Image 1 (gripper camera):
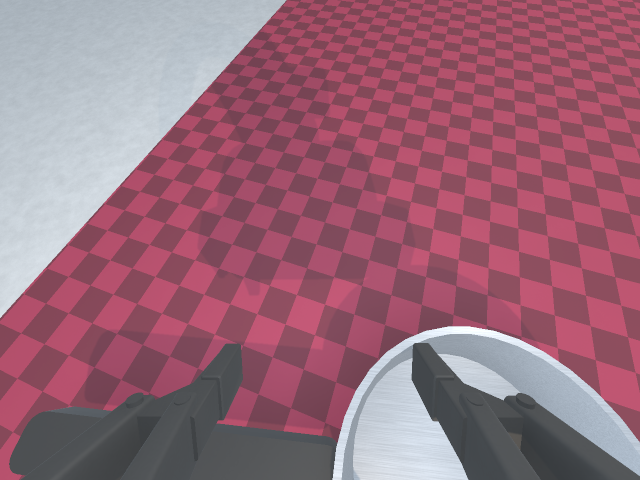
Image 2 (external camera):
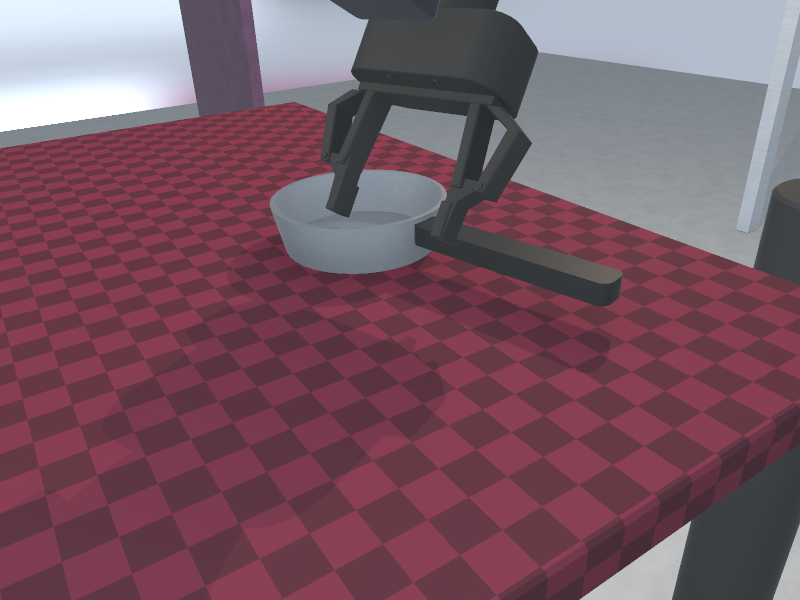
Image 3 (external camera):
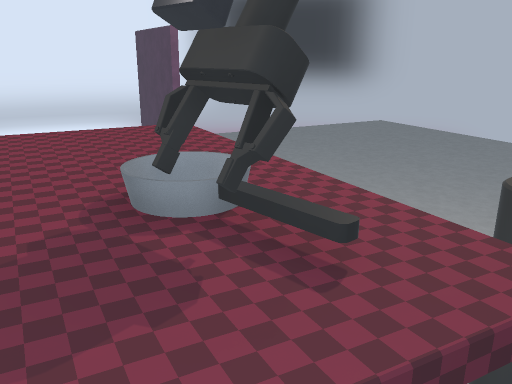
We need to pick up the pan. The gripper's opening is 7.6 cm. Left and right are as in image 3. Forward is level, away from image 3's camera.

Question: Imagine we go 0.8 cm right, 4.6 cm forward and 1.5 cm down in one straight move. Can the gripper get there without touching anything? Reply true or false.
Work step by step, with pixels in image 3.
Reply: Path of the gripper's tip: (191, 178) to (207, 180)
Height above the table: 4.3 cm to 2.9 cm
After 2.7 cm, a finger hits the pan at (242, 191).
Answer: false
